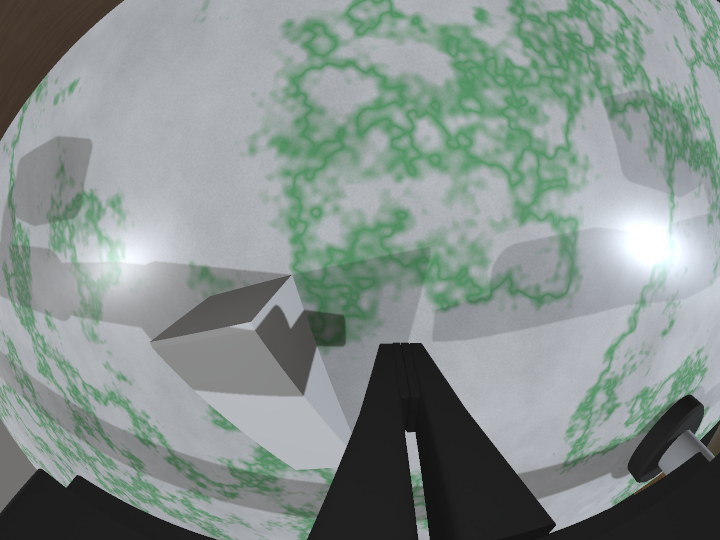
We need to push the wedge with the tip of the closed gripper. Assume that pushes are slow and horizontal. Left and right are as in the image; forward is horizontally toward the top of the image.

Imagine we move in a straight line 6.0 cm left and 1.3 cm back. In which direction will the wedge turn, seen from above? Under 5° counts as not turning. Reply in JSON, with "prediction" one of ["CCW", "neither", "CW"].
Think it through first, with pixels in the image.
The push goes from (399, 359) to (233, 381).
In the image, it goes mostly left.
The center of mass is at (271, 386). Projected to the push's height, it's at (269, 390).
The push's line passes above the center of mass.
Pushing left, above the center of mass, turns it counterclockwise.
Answer: {"prediction": "CCW"}

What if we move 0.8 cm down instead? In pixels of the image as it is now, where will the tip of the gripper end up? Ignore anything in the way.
(397, 347)

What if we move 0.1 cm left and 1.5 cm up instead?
(399, 387)

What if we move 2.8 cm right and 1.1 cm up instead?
(491, 373)

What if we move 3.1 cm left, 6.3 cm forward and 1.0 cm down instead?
(301, 157)

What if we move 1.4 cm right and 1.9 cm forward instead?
(449, 305)
